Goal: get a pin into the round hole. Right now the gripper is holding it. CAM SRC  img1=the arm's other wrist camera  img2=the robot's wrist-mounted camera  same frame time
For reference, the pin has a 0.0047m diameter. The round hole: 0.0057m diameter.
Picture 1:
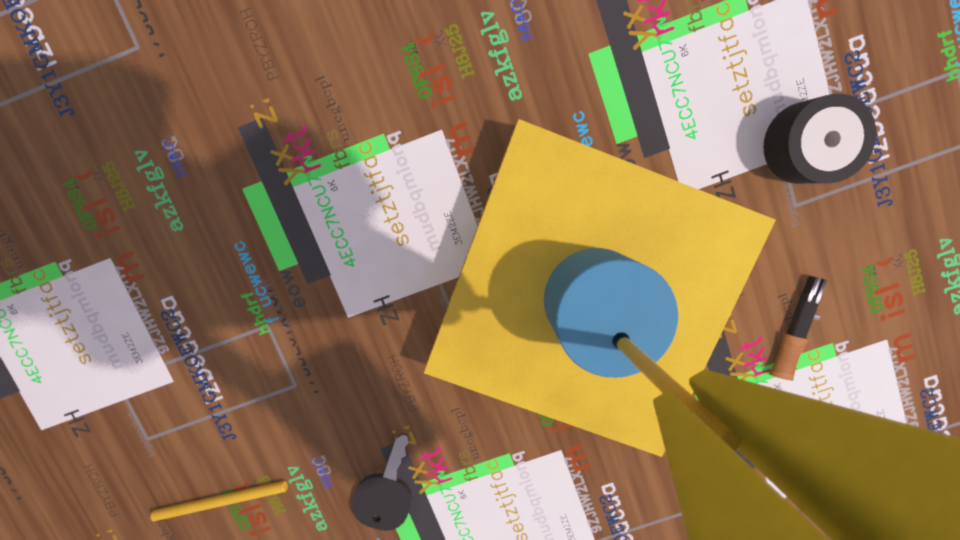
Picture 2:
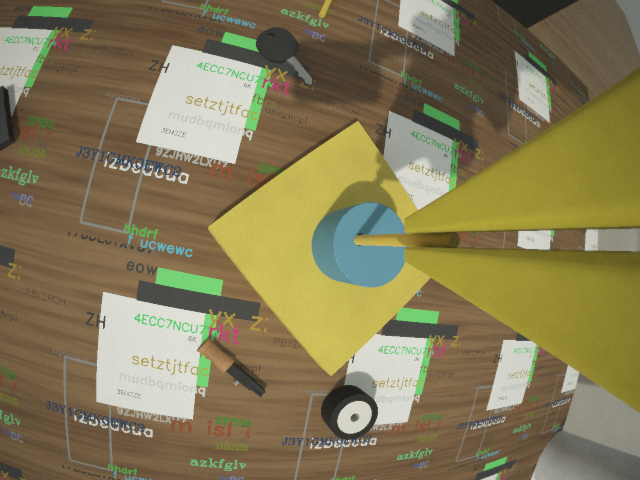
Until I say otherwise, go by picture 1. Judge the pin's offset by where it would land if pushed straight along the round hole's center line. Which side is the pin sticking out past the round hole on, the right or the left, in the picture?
right

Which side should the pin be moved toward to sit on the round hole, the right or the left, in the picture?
left

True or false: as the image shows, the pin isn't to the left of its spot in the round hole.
True

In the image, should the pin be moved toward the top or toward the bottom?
Top

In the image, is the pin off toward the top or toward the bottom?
Bottom

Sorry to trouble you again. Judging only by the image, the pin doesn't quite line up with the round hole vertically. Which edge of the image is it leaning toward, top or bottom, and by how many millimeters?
Bottom, 1.2 mm
